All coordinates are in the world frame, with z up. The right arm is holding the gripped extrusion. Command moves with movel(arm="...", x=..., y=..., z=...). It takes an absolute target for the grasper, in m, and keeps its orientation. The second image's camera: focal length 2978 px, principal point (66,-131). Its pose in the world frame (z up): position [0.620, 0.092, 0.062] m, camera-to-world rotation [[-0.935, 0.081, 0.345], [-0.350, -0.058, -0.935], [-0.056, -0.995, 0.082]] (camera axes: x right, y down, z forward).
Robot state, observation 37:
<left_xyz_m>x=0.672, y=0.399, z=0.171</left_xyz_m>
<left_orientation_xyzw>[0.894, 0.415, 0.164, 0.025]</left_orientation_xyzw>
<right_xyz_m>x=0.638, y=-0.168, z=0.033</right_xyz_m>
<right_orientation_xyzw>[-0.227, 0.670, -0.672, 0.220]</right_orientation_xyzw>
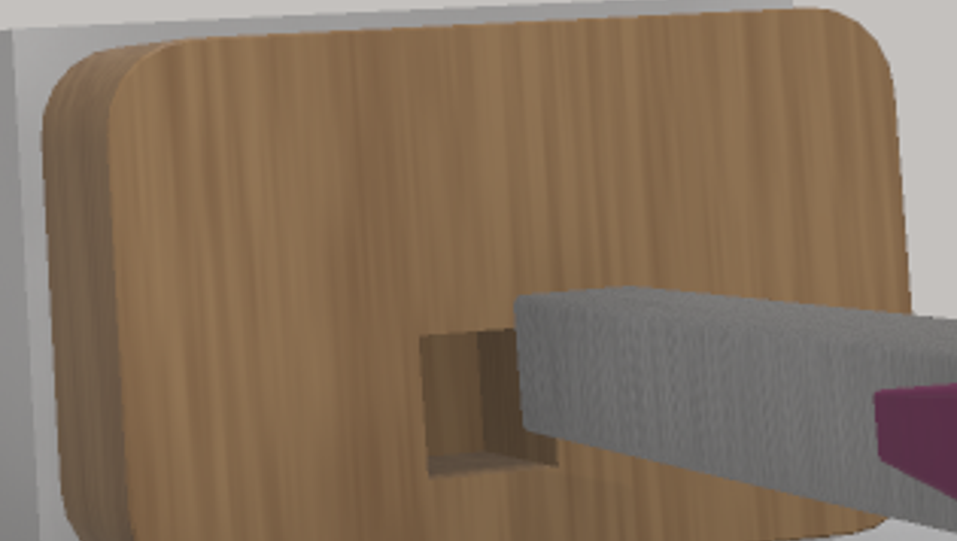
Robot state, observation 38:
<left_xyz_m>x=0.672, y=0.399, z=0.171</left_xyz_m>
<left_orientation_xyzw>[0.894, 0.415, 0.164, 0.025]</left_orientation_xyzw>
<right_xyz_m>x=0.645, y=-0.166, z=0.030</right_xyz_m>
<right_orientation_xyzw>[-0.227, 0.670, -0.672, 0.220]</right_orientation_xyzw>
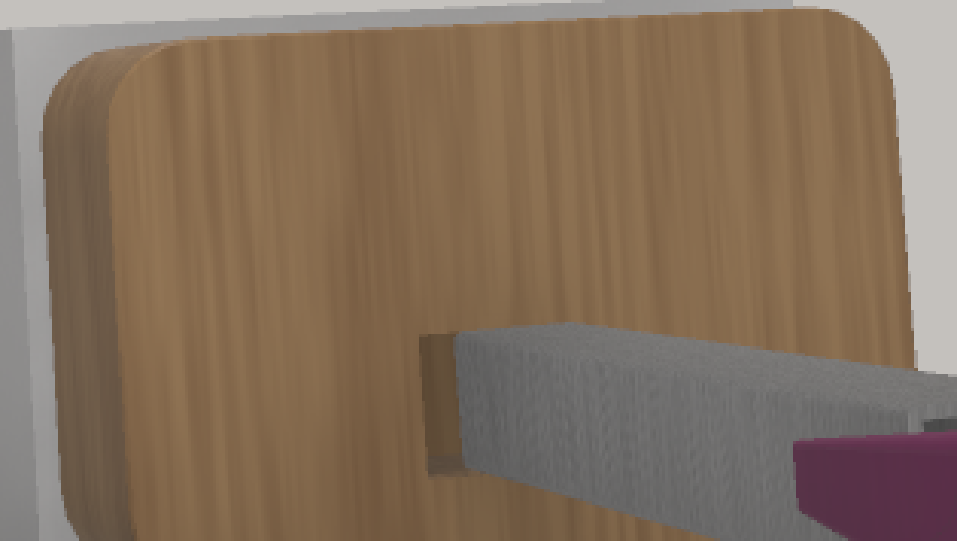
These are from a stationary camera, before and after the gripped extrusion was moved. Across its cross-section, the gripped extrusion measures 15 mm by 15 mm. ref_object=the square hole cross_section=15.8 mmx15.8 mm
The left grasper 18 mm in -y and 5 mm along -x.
movel(arm="left", x=0.667, y=0.381, z=0.171)
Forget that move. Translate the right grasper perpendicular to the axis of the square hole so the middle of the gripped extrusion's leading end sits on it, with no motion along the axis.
movel(arm="right", x=0.647, y=-0.164, z=0.029)
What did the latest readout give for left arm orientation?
[0.894, 0.415, 0.164, 0.025]
